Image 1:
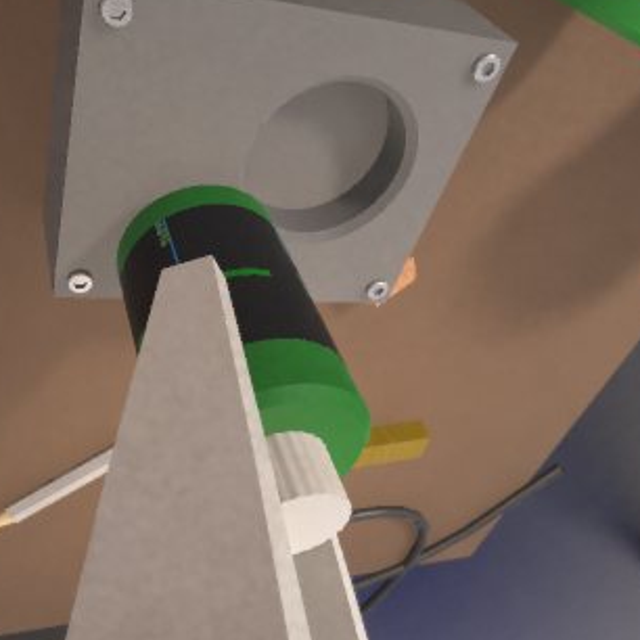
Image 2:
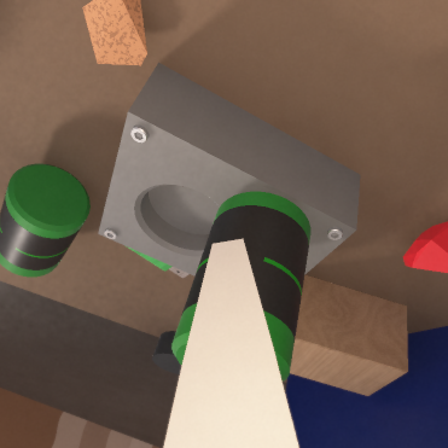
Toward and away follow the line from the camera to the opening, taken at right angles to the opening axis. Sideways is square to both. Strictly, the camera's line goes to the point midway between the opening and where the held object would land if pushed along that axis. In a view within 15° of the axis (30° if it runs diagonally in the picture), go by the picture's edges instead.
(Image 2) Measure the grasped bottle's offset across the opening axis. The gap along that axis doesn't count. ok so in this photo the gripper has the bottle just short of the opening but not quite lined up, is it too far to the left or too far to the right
too far to the right
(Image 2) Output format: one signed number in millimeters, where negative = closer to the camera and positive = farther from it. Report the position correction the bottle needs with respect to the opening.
17
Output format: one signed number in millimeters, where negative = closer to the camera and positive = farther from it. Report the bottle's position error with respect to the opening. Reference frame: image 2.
-17
